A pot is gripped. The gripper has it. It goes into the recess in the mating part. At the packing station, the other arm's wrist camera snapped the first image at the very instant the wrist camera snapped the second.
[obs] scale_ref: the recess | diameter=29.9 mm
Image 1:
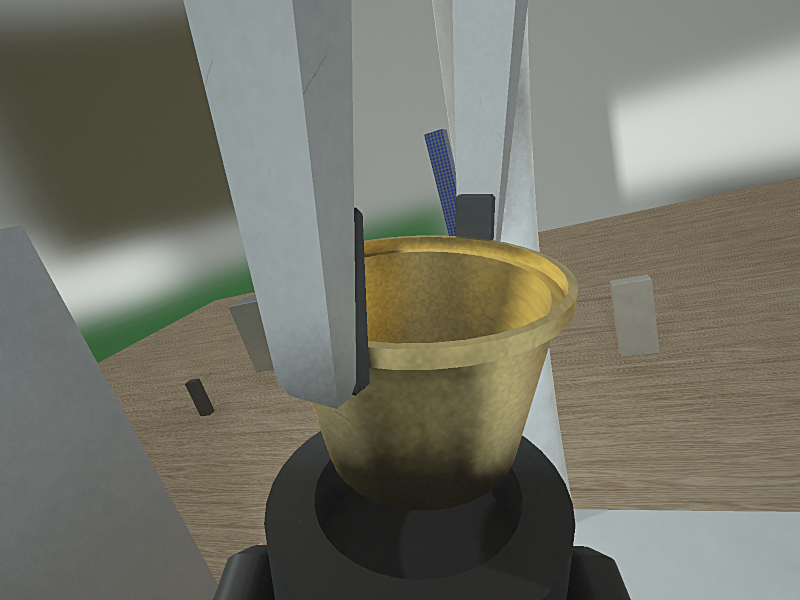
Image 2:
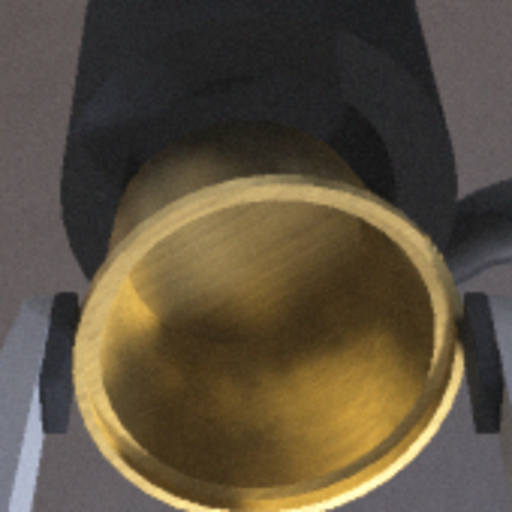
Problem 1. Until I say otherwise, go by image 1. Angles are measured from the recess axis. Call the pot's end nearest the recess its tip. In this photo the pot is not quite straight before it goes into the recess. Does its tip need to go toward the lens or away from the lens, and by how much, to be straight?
Toward the lens, 6°
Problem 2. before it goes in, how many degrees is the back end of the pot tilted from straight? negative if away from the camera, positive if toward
+6°
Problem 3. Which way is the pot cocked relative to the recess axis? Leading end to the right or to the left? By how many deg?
1 degree right
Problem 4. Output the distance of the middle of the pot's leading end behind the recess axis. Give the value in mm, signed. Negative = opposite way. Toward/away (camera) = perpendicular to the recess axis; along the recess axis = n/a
2
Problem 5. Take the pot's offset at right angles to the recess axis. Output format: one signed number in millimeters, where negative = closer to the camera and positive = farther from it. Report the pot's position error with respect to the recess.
2
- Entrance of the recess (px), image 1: (417, 483)
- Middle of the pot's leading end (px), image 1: (421, 430)
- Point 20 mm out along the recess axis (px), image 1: (415, 359)
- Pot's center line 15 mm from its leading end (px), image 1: (419, 340)
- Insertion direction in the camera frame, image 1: [0.02, 0.96, 0.29]
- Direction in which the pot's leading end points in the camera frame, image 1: [0.04, 0.92, 0.39]
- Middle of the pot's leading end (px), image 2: (241, 237)
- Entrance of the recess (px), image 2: (259, 199)
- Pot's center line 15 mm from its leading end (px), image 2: (259, 310)
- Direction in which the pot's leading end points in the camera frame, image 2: [-0.13, -0.49, 0.86]
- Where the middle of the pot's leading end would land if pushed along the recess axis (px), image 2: (240, 201)
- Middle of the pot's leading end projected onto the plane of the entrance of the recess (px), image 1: (422, 474)
